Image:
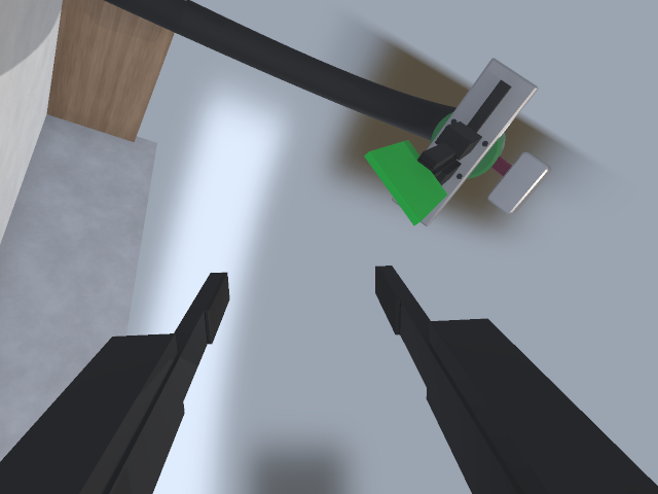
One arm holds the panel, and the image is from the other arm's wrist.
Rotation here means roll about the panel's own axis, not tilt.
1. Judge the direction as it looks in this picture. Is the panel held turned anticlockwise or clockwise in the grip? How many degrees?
Clockwise, 17.7 degrees

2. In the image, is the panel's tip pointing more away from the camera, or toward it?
Toward

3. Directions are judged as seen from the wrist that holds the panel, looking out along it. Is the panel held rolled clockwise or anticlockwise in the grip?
Anticlockwise

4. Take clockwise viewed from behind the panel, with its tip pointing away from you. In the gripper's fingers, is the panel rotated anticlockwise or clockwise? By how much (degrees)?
Anticlockwise, 17.7 degrees
